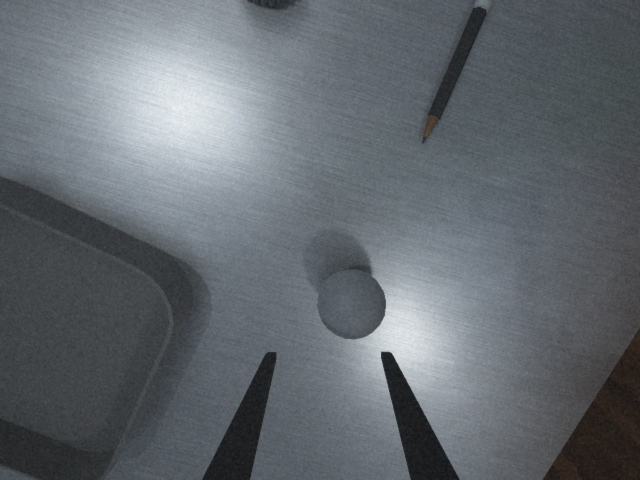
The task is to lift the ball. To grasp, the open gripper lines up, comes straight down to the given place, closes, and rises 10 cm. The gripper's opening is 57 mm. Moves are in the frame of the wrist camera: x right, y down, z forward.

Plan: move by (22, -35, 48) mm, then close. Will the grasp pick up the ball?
No
